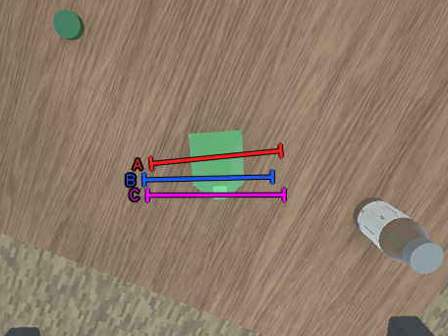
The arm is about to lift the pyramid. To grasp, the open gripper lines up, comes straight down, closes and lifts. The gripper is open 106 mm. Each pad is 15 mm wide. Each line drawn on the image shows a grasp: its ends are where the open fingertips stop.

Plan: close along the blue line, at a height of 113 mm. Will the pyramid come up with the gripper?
Yes.
